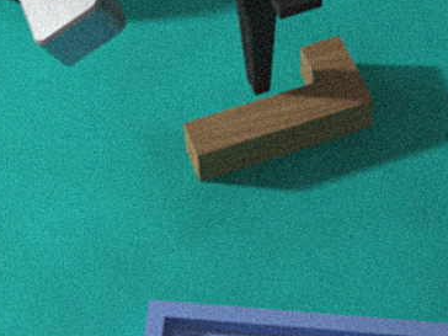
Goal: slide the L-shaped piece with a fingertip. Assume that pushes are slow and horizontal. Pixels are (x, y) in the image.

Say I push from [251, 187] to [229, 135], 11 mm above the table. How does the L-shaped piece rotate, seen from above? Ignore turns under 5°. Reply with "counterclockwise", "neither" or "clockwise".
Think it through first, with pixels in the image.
In the image, it goes mostly up.
The center of mass is at [288, 114].
The push's line passes left of the center of mass.
Pushing up, left of the center of mass, turns it clockwise.
Answer: clockwise
